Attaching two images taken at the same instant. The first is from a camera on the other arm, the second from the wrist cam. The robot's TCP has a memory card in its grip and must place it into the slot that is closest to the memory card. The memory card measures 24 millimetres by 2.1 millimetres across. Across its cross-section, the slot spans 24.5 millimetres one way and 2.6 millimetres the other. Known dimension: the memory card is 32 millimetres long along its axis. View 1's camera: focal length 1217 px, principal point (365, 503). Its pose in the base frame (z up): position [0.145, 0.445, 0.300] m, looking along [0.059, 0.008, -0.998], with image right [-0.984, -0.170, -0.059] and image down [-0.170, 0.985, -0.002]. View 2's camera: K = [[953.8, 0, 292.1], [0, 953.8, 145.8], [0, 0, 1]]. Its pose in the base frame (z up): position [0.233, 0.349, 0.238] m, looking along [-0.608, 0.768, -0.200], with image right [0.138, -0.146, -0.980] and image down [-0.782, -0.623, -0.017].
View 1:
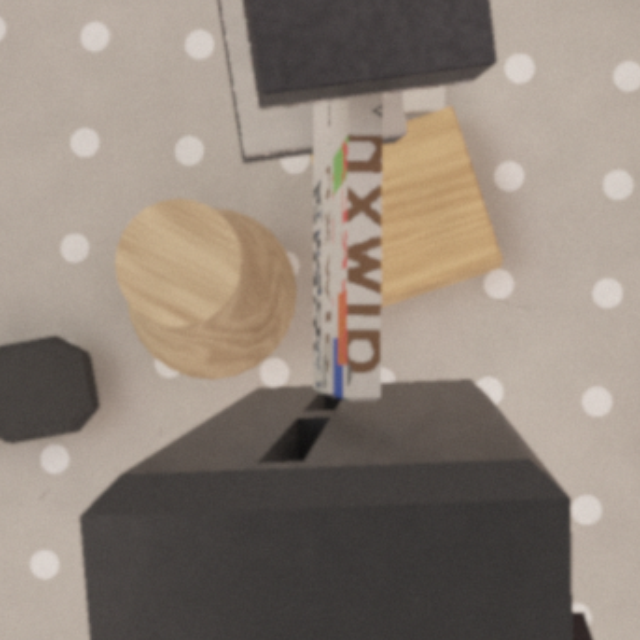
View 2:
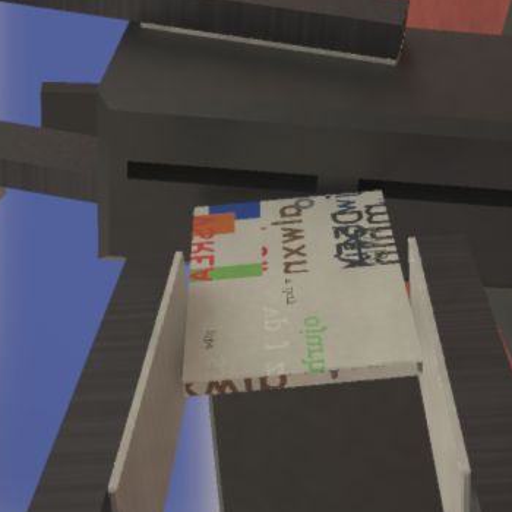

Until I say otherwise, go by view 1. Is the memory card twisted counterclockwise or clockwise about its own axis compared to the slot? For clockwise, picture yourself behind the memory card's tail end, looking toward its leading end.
Counterclockwise
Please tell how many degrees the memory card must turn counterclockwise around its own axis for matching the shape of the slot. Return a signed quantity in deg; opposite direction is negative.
-9
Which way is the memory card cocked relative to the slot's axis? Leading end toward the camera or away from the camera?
Toward
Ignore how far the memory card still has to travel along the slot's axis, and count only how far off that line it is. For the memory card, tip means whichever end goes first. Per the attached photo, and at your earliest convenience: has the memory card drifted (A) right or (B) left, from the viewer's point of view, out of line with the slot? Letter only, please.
A
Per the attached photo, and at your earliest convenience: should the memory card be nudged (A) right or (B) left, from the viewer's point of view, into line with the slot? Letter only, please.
B
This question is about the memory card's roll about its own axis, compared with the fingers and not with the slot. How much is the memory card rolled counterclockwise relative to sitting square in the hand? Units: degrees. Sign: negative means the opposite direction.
0
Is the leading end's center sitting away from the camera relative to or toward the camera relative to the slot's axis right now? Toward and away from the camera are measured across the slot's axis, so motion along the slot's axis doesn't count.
Away
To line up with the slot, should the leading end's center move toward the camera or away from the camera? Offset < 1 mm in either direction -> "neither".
Toward
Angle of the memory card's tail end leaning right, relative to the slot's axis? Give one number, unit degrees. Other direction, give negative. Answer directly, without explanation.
3
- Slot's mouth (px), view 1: (299, 436)
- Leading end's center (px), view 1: (342, 395)
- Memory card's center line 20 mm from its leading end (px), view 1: (343, 105)
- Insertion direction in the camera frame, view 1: [0.04, 0.98, 0.17]
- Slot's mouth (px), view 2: (222, 177)
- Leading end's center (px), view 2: (288, 205)
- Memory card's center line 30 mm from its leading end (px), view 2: (302, 365)
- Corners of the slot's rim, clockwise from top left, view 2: (127, 160), (318, 175), (316, 193), (127, 178)
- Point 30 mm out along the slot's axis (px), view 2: (202, 317)
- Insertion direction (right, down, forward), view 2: [0.00, -0.44, 0.90]
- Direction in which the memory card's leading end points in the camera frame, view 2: [-0.05, -0.49, 0.87]
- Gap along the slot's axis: 1.8 mm
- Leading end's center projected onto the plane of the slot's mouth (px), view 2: (288, 198)
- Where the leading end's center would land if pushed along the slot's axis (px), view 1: (343, 421)
